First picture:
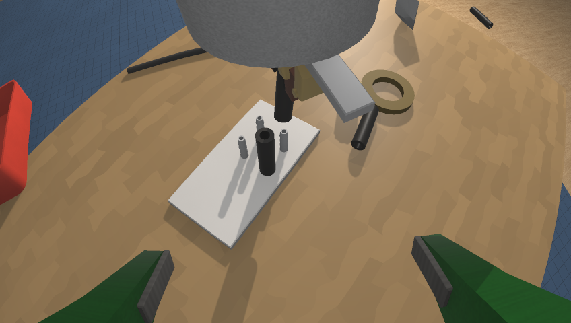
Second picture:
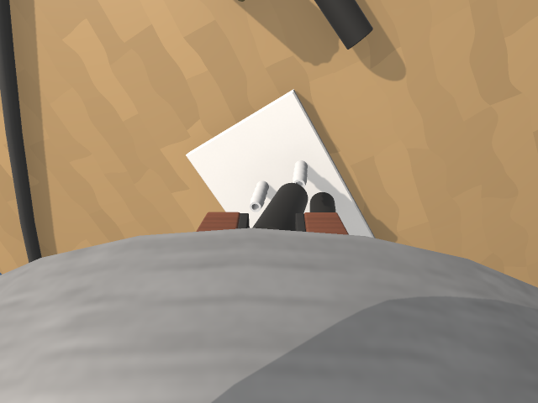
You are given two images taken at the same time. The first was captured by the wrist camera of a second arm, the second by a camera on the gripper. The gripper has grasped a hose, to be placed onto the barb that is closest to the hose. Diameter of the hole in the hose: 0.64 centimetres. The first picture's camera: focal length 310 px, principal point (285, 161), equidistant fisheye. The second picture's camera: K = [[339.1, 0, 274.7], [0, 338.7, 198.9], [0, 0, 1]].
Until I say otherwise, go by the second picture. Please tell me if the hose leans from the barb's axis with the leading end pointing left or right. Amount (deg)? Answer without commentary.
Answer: right, 6°
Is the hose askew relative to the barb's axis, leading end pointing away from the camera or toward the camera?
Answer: away
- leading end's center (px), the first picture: (282, 117)
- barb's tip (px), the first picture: (283, 131)
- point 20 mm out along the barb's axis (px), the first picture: (284, 111)
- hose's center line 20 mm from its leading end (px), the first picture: (285, 92)
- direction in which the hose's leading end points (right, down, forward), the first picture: [-0.07, 0.63, 0.77]
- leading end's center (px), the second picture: (292, 198)
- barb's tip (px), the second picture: (299, 185)
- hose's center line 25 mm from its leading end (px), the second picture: (279, 223)
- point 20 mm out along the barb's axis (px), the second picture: (296, 207)
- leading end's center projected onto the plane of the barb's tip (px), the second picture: (294, 184)
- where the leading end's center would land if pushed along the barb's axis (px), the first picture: (282, 128)
